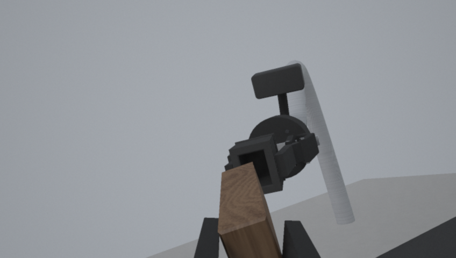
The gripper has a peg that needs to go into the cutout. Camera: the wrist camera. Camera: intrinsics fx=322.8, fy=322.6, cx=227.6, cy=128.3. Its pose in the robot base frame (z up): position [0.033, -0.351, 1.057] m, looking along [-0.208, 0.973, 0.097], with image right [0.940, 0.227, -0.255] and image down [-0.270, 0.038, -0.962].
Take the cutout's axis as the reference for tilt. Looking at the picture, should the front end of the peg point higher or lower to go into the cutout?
lower
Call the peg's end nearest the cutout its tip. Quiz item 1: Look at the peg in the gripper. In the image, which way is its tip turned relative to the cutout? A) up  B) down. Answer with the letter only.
A
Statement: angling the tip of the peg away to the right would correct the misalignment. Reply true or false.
true
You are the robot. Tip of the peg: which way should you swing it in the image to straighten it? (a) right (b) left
a
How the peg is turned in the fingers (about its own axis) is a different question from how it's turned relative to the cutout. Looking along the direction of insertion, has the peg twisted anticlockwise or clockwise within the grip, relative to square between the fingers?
anticlockwise
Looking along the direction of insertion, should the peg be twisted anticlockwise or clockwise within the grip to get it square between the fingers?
clockwise
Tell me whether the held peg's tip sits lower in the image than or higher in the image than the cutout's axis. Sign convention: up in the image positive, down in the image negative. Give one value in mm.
0.4
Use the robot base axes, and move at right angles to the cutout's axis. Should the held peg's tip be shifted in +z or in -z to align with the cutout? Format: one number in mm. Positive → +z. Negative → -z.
-0.8
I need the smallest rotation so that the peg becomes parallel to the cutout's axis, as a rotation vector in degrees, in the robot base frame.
[-8, 1, -9]
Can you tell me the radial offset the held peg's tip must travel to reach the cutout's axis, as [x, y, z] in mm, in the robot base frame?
[1.3, 0.1, -0.8]
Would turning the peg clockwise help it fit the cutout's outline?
Yes.
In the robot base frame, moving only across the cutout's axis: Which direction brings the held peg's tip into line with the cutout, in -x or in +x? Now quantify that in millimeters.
+x, 1.3 mm
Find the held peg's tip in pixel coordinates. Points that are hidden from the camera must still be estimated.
x=244, y=186
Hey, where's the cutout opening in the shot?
x=255, y=170
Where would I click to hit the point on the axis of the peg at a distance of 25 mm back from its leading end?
x=246, y=200
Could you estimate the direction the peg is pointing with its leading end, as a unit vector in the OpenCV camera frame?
[0.00, -0.18, 0.98]
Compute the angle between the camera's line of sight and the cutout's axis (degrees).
13.6°
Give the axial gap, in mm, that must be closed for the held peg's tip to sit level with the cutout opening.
Can't tell exactly from nearly end-on: roughly 36 to 67 mm. A look from the side would settle it.
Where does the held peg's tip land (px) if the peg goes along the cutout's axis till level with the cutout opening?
x=253, y=169
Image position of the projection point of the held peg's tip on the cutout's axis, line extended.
x=246, y=187
